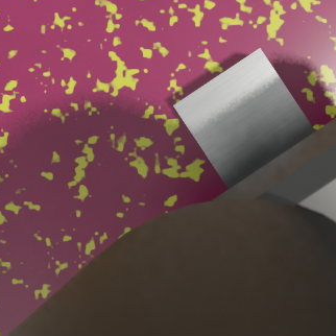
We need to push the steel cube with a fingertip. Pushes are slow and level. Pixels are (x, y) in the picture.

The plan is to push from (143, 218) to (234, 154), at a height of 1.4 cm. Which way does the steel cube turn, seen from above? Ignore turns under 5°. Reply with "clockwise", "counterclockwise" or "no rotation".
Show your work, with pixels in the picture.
In the picture, it goes mostly right.
The center of mass is at (249, 117).
The push's line passes below the center of mass.
Pushing right, below the center of mass, turns it counterclockwise.
Answer: counterclockwise
